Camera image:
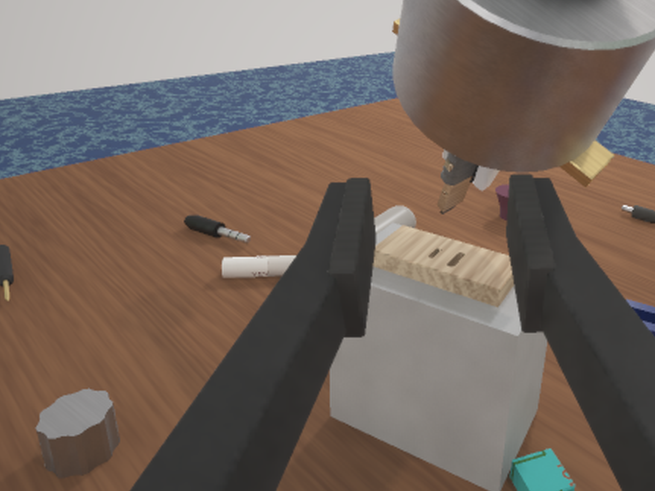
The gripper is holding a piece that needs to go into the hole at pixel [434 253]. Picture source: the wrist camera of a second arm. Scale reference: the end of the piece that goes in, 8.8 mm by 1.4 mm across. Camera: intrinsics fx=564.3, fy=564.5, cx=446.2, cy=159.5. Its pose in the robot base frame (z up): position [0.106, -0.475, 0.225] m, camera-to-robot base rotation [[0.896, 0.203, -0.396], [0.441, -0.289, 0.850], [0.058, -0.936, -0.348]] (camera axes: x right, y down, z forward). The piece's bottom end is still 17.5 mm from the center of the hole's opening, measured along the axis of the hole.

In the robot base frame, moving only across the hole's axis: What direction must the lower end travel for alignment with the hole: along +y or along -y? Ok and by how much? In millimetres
-y, 10.4 mm

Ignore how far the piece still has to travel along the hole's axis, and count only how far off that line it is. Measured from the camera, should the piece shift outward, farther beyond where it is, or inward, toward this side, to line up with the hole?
Inward

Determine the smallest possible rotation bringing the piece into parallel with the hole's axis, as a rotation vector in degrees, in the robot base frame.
[-26, -22, 0]

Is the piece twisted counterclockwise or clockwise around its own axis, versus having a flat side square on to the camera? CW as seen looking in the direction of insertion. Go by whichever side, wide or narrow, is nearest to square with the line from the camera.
Clockwise

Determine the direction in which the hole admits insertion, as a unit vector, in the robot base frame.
[0.00, 0.00, -1.00]

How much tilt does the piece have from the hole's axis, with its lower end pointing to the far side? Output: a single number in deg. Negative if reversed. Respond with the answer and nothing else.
34

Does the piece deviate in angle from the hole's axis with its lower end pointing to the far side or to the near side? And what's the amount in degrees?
Far side, 34 degrees

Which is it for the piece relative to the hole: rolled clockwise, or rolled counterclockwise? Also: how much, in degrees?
Hard to tell from this view: probably between 29 degrees clockwise and 8 degrees counterclockwise. I'd look again from closer, or from another side.

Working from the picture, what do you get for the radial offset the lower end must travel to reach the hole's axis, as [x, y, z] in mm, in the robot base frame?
[-0.1, -10.4, 0.0]

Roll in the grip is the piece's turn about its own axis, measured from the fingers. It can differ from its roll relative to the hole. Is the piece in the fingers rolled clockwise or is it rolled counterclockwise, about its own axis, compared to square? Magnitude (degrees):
Hard to tell from this view: somewhere between 41 degrees clockwise and 4 degrees clockwise. I'd look again from closer, or from another side.

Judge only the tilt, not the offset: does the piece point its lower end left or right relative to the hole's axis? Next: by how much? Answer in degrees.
Left, 9 degrees

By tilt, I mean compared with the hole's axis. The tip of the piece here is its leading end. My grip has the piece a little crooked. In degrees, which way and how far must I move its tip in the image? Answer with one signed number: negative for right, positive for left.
-9°
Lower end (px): [447, 210]
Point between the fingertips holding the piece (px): [466, 170]
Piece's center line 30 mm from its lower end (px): [460, 175]
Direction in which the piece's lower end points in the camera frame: [-0.19, 0.57, 0.80]
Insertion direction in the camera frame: [-0.06, 0.94, 0.35]
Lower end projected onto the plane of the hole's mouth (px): [445, 243]
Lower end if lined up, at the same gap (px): [436, 218]
